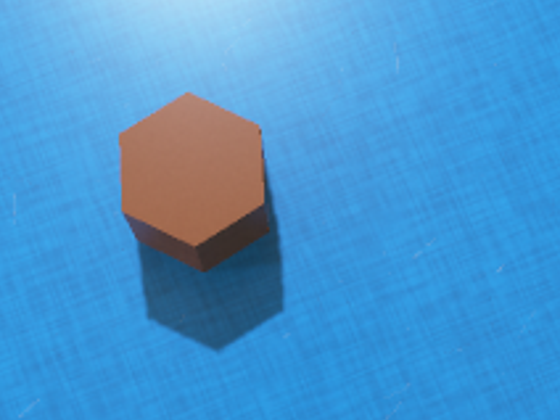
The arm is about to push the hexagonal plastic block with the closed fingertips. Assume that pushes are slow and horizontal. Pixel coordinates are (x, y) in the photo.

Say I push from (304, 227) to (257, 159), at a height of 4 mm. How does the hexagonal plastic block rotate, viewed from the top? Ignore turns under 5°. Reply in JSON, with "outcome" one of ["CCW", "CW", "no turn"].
{"outcome": "CCW"}
